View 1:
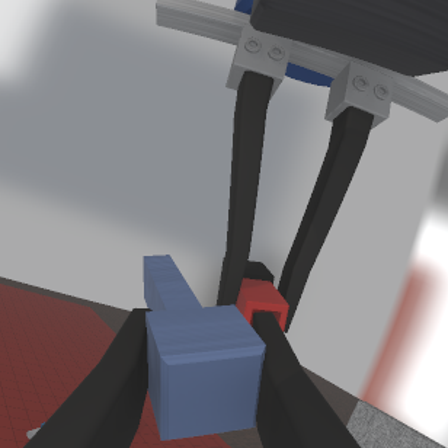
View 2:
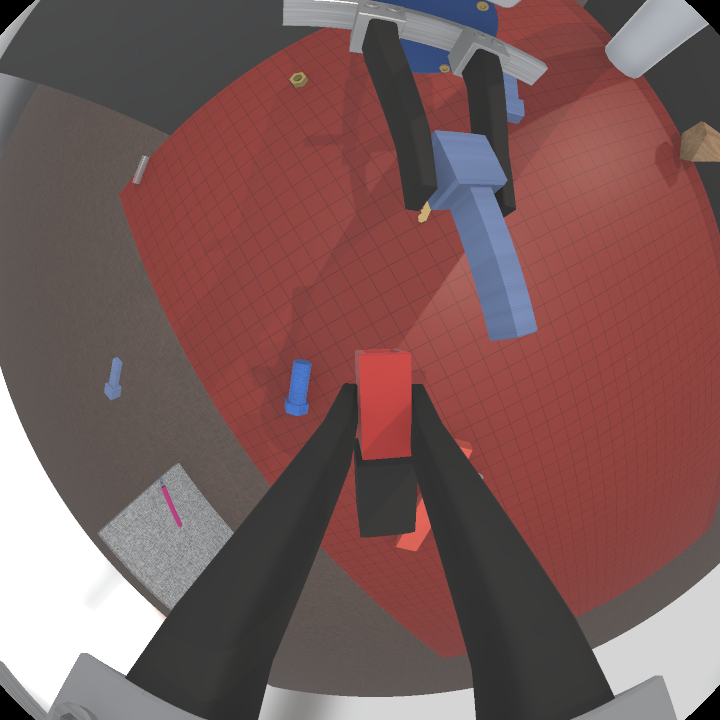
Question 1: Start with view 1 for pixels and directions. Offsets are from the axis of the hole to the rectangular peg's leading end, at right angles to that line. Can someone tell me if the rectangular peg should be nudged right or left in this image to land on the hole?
It should be nudged right.
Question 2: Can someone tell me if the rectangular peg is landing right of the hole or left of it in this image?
It's landing left of it.
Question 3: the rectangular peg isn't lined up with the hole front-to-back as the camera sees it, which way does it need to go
back, away from the camera
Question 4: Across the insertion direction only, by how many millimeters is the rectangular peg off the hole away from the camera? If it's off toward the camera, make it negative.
-24.5 mm
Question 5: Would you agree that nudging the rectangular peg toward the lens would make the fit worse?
Yes
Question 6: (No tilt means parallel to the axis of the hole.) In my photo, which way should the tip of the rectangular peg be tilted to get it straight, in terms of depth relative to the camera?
Away from the camera
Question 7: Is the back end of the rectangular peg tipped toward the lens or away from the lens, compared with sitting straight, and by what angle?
Away from the lens, 9°
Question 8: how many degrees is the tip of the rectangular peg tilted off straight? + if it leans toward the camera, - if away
+9°
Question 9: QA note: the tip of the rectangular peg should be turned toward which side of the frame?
Right
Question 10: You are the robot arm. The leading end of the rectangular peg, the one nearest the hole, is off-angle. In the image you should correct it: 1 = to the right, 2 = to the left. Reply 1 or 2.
1
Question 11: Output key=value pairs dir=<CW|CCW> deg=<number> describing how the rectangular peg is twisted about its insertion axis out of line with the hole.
dir=CCW deg=7
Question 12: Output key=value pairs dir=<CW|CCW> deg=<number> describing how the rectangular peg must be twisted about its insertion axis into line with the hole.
dir=CW deg=7
